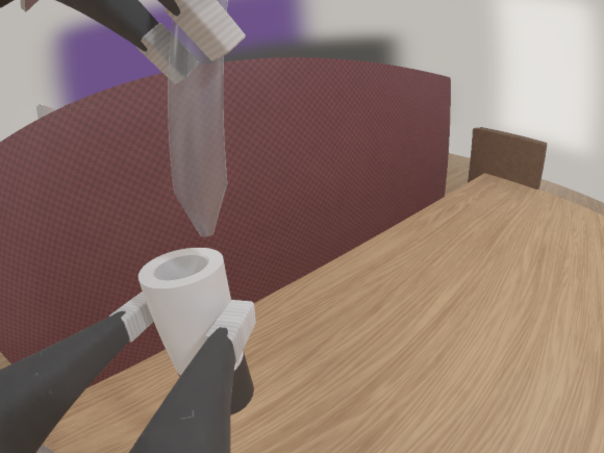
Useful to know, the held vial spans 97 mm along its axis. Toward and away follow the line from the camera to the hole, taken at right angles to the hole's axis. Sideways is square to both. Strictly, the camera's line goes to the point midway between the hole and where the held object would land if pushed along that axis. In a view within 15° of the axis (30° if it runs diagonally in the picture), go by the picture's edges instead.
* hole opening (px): (180, 265)
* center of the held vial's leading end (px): (207, 234)
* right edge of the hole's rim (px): (207, 259)
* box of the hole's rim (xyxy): [153, 253, 207, 279]
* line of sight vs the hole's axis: 67°
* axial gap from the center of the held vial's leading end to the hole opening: 9.0 mm
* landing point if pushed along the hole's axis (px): (211, 257)
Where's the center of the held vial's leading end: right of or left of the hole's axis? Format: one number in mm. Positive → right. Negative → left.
12.1
